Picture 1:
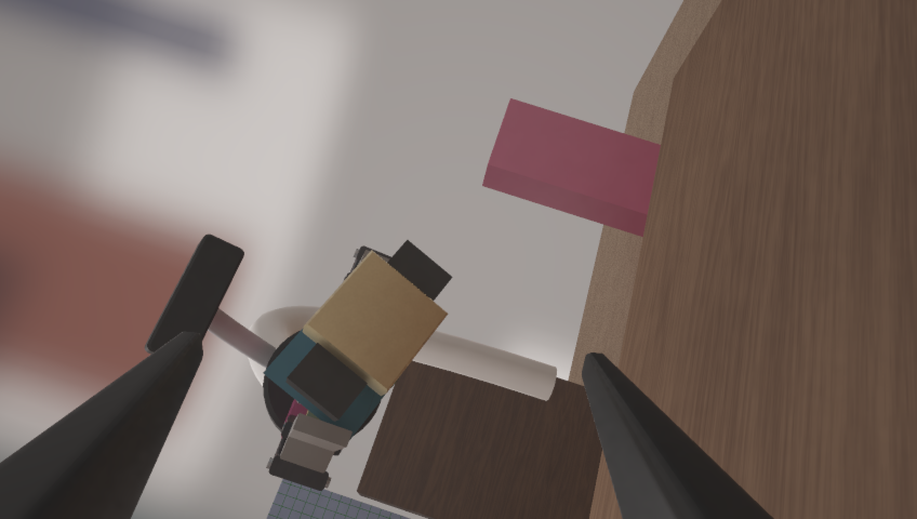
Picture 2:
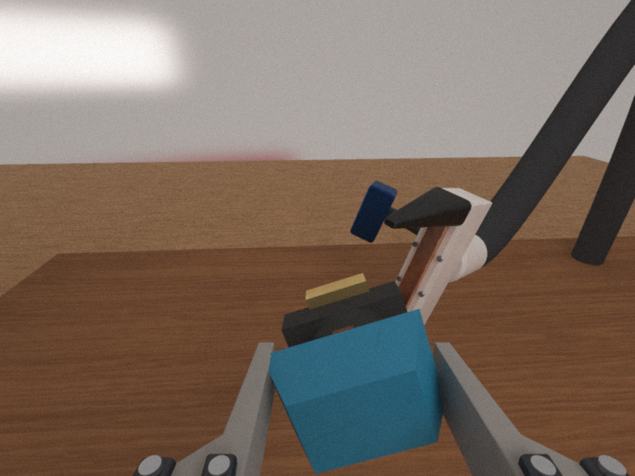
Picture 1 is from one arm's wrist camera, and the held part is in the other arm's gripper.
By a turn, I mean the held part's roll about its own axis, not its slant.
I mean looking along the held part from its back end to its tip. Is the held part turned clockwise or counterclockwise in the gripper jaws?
Counterclockwise
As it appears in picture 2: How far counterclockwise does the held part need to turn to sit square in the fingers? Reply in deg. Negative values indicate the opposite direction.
-19
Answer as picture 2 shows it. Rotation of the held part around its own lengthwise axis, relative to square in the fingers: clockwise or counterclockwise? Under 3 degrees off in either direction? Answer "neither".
Counterclockwise
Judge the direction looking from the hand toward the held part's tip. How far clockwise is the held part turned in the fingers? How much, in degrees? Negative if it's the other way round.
-19
